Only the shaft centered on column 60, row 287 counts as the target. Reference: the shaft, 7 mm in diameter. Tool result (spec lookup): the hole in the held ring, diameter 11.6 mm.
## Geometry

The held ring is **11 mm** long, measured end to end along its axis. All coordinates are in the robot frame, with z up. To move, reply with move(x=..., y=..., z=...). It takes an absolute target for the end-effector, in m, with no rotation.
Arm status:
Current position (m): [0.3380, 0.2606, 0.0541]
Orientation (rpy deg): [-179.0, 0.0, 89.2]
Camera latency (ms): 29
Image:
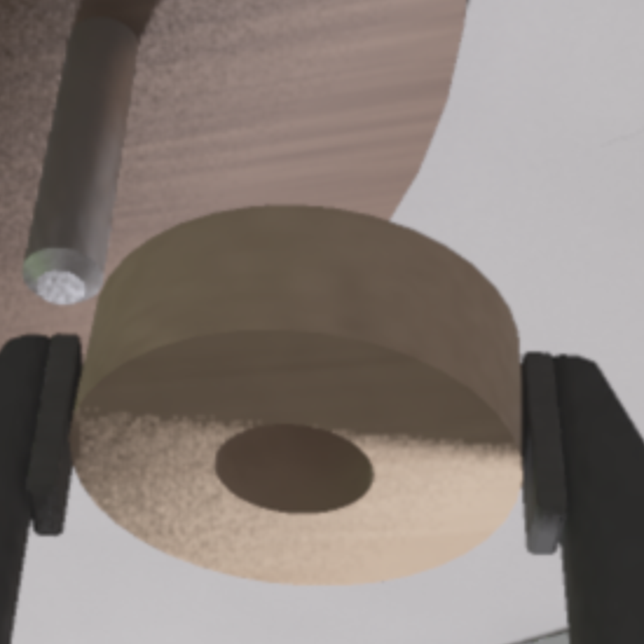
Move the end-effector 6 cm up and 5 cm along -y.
move(x=0.3380, y=0.2106, z=0.1141)
